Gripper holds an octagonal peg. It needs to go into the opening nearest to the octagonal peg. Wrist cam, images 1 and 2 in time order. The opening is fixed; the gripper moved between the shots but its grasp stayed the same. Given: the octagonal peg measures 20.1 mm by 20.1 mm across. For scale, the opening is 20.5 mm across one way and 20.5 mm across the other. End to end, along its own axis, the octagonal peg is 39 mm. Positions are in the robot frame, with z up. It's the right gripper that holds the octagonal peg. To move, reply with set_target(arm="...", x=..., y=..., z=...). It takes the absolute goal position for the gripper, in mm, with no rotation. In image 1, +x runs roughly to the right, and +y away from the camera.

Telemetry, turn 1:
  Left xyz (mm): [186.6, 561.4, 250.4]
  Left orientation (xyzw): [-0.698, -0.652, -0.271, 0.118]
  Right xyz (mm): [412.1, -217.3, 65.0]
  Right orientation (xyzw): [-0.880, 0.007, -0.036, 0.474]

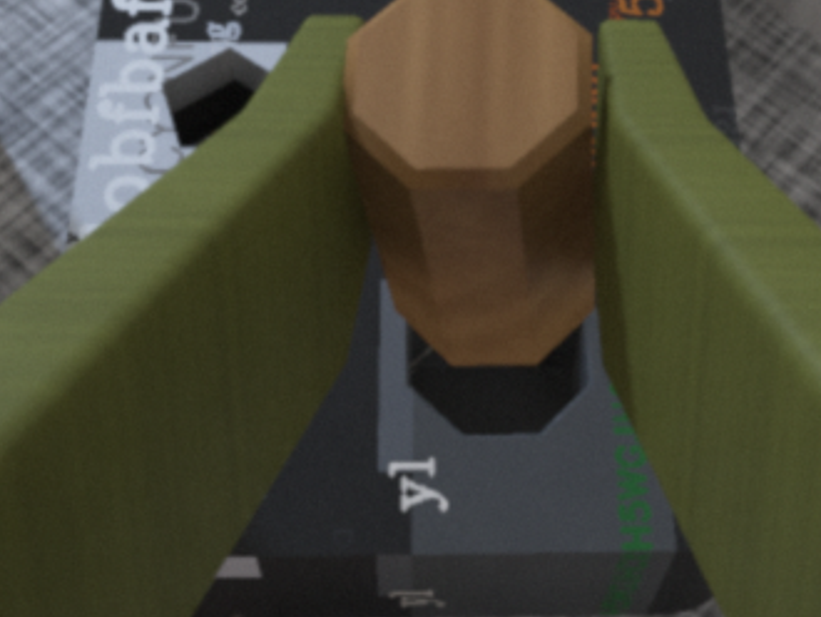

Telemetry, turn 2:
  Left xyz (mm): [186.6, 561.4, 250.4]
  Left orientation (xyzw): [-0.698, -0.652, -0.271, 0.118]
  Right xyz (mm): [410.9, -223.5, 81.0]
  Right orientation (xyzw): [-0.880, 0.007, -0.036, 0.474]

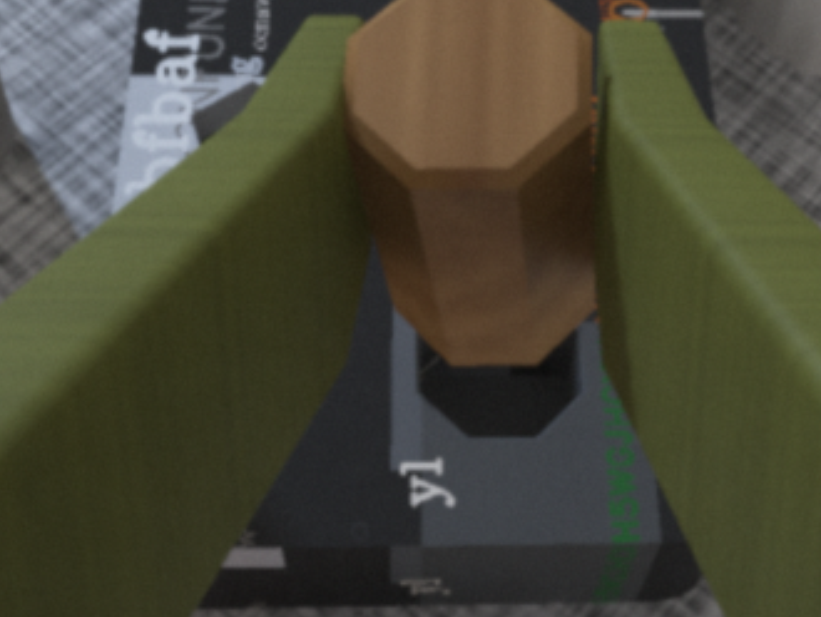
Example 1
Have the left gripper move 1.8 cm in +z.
set_target(arm="left", x=186.6, y=561.4, z=268.4)
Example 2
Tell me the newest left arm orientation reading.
[-0.698, -0.652, -0.271, 0.118]
